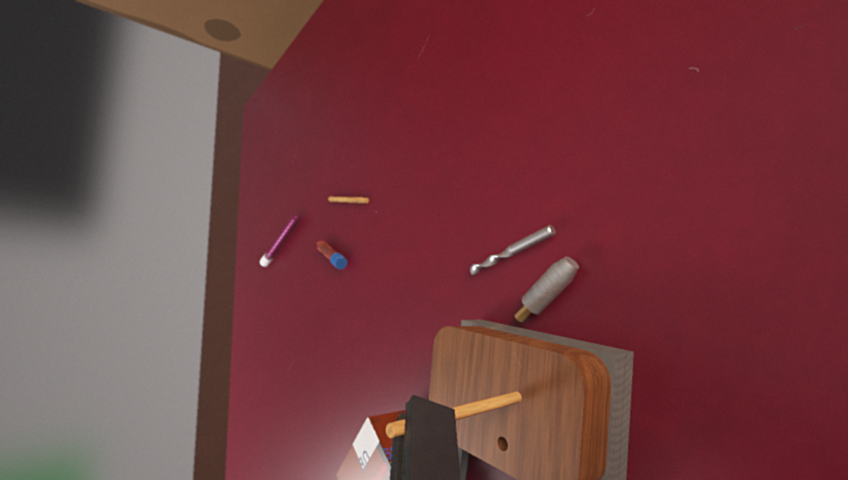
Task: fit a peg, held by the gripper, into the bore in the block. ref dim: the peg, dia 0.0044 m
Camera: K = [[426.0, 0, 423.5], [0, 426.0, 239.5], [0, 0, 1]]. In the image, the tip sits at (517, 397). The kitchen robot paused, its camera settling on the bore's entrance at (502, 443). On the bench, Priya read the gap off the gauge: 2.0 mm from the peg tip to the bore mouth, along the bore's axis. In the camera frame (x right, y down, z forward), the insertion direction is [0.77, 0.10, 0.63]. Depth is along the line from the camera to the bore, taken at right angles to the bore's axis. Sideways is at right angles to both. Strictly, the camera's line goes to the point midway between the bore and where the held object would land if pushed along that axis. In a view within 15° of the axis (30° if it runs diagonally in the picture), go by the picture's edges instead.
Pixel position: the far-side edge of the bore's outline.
(497, 444)
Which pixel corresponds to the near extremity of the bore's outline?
(507, 442)
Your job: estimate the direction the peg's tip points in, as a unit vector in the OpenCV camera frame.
[0.75, 0.08, 0.66]
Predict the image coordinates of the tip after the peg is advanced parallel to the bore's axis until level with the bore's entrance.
(520, 396)
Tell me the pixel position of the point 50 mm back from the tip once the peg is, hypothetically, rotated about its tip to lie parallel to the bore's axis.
(425, 415)
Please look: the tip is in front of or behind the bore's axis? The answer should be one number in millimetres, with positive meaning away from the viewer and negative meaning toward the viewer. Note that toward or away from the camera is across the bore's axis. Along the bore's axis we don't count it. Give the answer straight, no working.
-17.2
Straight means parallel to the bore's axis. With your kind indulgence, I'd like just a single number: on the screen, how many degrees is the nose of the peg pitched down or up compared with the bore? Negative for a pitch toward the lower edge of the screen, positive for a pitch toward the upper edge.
+2°
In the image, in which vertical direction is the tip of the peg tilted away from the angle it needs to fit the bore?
Up
